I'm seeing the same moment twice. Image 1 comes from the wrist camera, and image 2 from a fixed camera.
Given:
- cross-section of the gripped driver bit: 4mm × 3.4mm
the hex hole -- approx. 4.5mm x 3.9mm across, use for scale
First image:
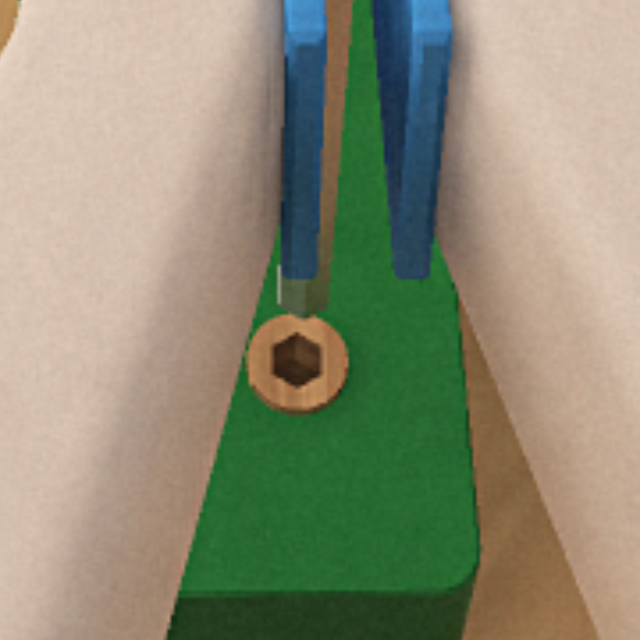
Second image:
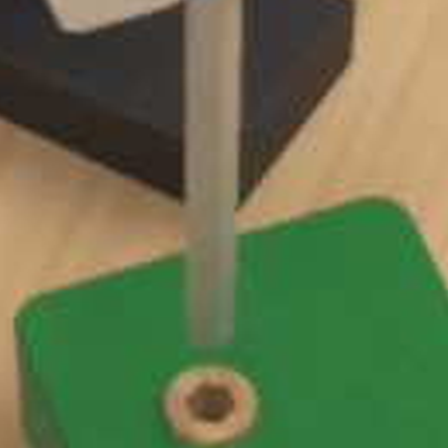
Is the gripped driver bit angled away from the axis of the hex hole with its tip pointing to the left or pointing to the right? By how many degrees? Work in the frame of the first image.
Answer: Hard to tell from this view: probably between 14° left and 16° right. I'd look again from closer, or from another side.

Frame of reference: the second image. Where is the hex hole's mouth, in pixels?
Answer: (210, 403)

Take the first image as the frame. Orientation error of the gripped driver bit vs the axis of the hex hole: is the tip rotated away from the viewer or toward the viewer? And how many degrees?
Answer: Can't tell exactly from this view: somewhere between 14° toward and 17° away. A closer look or another angle would help.

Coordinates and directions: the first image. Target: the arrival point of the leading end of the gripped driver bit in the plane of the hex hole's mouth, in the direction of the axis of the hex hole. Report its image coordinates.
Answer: (299, 359)

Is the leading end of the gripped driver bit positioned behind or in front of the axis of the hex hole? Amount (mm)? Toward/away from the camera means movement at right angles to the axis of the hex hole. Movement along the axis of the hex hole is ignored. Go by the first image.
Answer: 0.0 mm

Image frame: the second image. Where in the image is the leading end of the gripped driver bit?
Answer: (209, 334)

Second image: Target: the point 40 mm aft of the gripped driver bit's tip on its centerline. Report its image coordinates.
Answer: (213, 6)

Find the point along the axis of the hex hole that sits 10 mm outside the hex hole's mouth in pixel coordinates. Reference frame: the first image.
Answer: (300, 297)

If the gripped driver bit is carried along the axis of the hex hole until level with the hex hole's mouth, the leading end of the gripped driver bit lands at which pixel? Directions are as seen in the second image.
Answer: (208, 404)

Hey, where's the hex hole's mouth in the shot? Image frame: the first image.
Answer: (297, 360)

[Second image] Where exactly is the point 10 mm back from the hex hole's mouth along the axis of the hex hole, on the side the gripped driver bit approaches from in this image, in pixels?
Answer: (211, 333)

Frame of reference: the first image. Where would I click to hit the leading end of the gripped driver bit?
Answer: (303, 296)

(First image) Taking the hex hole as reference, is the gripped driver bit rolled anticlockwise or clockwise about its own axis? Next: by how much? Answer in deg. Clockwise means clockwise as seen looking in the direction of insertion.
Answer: 0°

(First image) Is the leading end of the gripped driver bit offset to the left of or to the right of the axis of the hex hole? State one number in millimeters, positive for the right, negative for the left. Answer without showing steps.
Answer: 0.2

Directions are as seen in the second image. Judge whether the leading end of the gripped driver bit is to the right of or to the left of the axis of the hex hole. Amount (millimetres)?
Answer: Left, 0.2 mm
